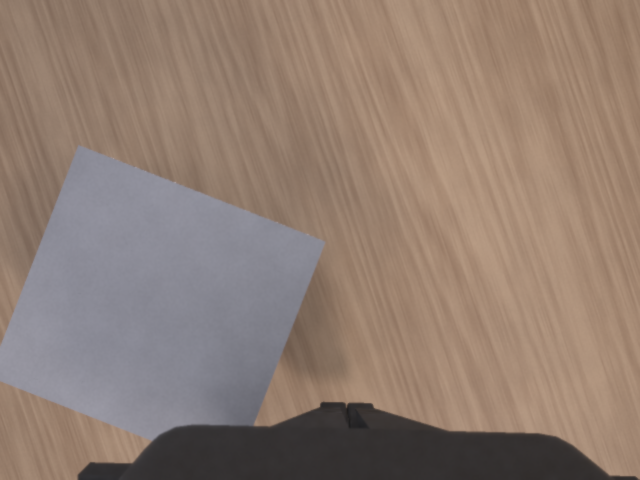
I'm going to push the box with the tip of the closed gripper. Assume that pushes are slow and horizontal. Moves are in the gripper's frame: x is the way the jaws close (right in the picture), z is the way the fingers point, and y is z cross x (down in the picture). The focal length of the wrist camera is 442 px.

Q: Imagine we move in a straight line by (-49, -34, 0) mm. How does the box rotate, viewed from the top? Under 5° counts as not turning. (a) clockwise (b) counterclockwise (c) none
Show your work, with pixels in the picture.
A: The push goes from (346, 412) to (206, 310).
In the picture, it goes mostly left.
The center of mass is at (179, 299). Projected to the push's height, it's at (186, 296).
The push's line passes through the center of mass.
Pushing left, through the center of mass, slides it with almost no turn.
Answer: c
